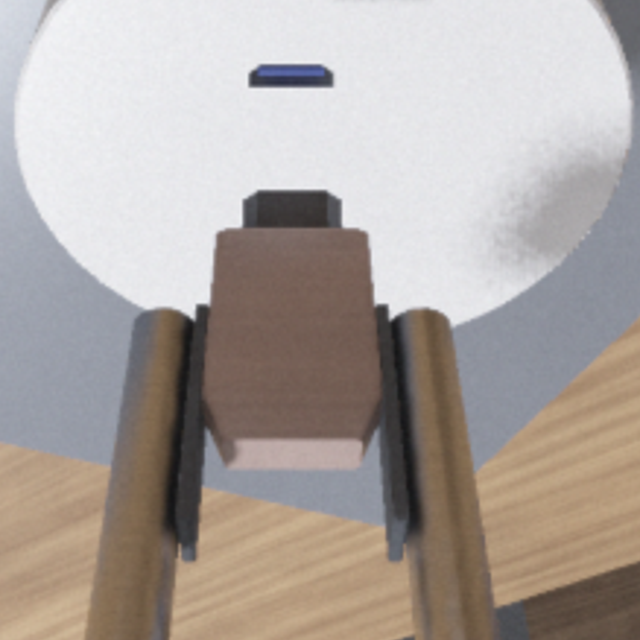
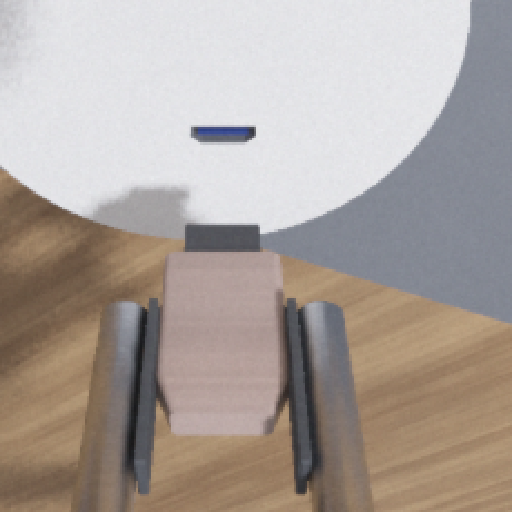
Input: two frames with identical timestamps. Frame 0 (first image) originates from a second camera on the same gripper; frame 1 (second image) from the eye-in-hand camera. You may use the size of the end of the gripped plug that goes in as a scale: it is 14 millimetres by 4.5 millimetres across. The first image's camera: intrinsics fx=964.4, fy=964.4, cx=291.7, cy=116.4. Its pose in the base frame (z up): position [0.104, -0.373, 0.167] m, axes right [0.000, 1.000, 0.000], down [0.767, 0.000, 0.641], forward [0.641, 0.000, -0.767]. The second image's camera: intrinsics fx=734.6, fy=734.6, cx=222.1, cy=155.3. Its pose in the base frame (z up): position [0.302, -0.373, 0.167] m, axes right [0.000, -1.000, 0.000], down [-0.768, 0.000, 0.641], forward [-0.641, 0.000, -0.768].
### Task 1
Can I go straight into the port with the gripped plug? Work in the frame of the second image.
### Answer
Yes. It's lined up and straight, so slide it straight in.
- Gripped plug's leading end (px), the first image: [292, 200]
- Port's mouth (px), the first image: [291, 75]
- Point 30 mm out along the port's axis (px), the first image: [291, 203]
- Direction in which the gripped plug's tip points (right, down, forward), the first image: [0.00, -0.64, 0.77]
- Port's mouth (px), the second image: [223, 134]
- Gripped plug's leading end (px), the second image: [222, 230]
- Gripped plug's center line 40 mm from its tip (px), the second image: [222, 423]
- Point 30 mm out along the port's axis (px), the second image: [223, 232]
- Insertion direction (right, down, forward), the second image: [0.00, -0.64, 0.77]
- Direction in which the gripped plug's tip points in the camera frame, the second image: [0.00, -0.64, 0.77]
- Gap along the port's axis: 29.5 mm
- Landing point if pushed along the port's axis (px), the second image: [222, 134]
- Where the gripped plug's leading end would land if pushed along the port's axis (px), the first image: [292, 75]
